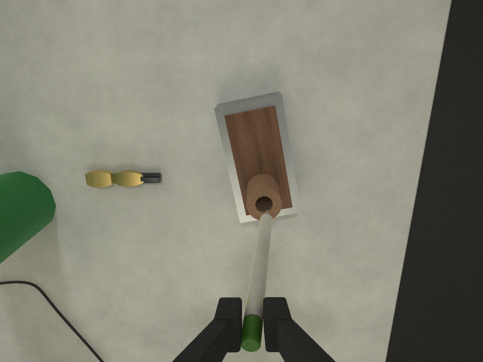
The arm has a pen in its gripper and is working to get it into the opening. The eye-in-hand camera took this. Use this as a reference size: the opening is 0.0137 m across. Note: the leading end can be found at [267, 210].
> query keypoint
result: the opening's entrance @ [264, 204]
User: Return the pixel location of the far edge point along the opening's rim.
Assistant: [265, 212]
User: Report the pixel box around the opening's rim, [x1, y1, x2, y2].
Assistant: [255, 196, 272, 212]
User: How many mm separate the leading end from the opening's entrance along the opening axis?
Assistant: 2.9 mm
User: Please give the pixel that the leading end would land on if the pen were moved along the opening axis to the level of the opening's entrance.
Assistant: [267, 208]
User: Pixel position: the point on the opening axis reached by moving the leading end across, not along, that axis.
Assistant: [264, 206]
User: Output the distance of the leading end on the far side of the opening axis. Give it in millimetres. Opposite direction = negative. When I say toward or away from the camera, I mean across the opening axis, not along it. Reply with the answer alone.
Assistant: 3.7
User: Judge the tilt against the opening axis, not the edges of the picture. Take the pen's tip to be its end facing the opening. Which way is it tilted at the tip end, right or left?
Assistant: right
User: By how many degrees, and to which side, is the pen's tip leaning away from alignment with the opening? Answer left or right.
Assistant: 5.8 degrees, right
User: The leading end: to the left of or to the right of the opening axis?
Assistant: Right
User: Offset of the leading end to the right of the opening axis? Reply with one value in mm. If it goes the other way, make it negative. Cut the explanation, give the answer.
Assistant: 2.1
